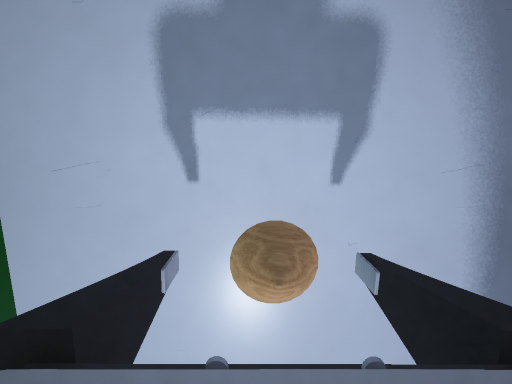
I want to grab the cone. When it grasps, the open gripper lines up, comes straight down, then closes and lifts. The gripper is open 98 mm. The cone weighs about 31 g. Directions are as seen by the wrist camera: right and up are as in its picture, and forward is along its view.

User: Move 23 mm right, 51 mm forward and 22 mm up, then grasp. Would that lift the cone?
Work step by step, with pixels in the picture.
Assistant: Open fingertips: (230, 212) and (357, 214)
Their height above the table: 8 mm
Way in: clear.
Between the pads: nothing. They close 9 mm to the side of it.
Answer: No.

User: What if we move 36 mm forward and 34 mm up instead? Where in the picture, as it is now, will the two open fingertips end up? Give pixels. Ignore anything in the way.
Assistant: (195, 197) and (334, 199)

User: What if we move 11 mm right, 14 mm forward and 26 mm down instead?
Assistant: (204, 296) and (364, 298)

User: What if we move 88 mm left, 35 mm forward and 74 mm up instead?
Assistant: (68, 139) and (209, 142)

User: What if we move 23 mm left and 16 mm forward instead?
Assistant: (149, 253) and (307, 255)
